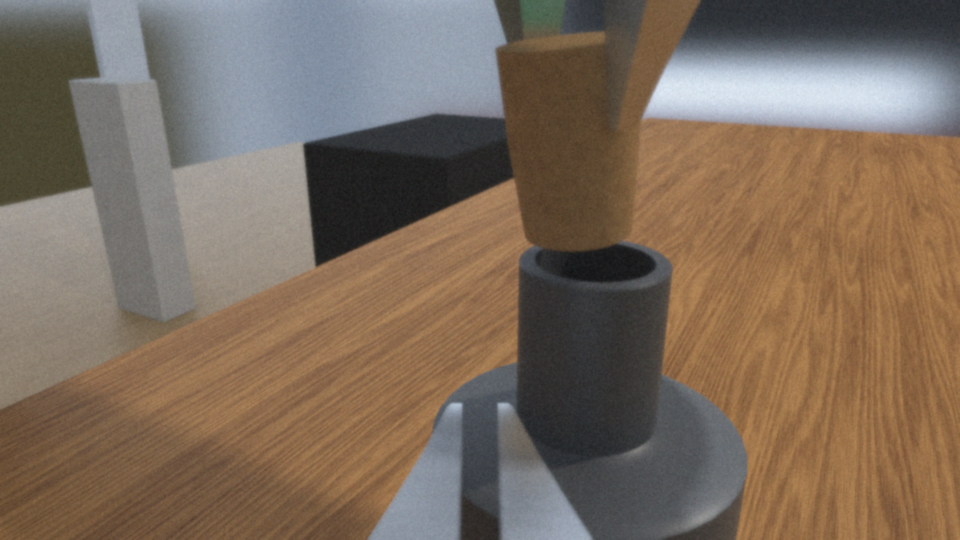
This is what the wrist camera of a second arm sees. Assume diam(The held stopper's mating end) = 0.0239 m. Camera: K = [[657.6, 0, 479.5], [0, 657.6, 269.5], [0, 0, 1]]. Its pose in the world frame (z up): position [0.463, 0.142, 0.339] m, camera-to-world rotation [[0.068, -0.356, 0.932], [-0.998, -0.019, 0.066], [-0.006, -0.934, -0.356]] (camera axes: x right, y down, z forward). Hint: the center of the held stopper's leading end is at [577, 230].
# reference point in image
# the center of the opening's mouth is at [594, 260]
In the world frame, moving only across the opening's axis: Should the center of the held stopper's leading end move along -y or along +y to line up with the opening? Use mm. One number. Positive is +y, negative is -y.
-3.9

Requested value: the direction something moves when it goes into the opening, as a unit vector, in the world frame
[0.00, 0.00, -1.00]

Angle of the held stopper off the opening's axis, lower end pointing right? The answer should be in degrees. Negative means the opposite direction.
+5.2

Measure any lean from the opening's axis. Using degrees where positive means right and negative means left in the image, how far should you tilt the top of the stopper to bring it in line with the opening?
5.2°

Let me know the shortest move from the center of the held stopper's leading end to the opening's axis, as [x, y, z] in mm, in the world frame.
[2.5, -3.9, 0.0]

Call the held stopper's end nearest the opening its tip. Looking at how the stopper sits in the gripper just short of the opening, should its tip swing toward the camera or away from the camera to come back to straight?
Its tip should swing 4.0° toward the camera.

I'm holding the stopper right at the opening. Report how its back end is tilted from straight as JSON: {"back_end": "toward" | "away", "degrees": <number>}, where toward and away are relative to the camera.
{"back_end": "toward", "degrees": 4.0}

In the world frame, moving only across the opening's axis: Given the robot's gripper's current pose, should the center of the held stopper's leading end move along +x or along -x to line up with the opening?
+x

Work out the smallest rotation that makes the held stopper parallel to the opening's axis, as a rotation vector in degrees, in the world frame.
[6, 3, 0]

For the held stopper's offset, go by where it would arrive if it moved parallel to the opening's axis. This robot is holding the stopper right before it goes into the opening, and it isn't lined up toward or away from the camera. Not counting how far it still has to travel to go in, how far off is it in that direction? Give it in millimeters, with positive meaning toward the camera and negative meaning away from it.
+2.9 mm

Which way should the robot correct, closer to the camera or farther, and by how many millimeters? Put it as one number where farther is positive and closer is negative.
+2.9 mm

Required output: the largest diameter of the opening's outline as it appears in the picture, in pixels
122 px

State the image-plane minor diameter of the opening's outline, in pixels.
41 px

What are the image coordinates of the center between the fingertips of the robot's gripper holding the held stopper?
[575, 118]

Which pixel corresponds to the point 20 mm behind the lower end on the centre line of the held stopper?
[572, 128]

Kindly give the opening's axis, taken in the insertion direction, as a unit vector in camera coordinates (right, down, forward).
[0.01, 0.93, 0.36]

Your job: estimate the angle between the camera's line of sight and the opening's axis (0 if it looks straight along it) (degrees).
70.3°

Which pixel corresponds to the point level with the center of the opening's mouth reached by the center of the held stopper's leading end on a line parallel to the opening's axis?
[576, 264]

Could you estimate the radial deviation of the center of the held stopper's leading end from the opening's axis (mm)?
4.6 mm
